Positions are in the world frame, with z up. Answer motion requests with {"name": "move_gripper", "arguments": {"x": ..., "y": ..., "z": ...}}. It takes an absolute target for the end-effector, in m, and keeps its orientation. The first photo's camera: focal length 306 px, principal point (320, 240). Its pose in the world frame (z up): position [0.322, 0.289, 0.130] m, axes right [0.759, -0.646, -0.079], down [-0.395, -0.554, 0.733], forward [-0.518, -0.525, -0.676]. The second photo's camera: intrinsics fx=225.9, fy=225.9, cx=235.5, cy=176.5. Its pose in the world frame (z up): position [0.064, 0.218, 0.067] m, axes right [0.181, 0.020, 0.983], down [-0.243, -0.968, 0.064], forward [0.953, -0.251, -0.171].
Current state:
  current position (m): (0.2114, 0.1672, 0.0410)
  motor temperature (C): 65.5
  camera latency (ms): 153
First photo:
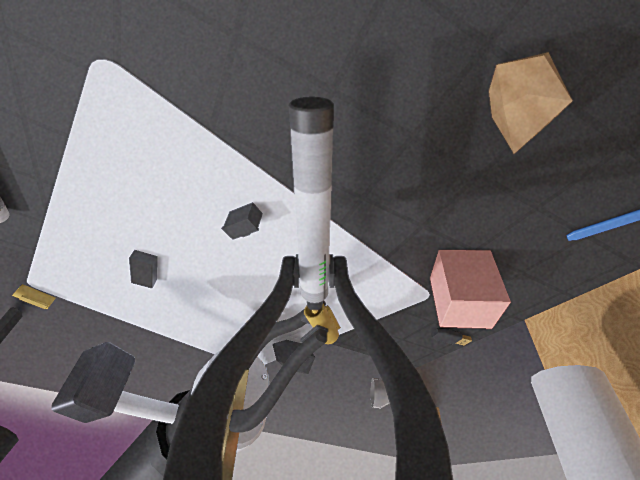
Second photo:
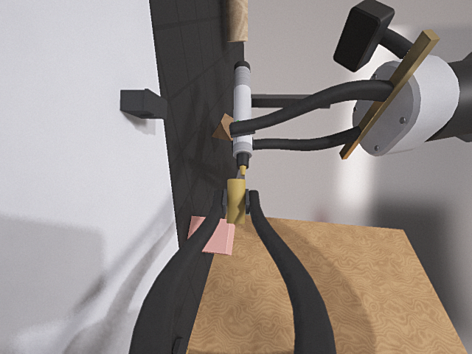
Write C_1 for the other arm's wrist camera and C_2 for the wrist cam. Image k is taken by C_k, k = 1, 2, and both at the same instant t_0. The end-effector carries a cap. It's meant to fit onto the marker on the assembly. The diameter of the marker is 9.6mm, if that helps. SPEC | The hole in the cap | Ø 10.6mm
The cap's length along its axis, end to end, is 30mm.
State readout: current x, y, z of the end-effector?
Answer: (0.2114, 0.1672, 0.0410)

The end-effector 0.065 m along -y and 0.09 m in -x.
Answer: {"name": "move_gripper", "arguments": {"x": 0.1214, "y": 0.1022, "z": 0.0410}}
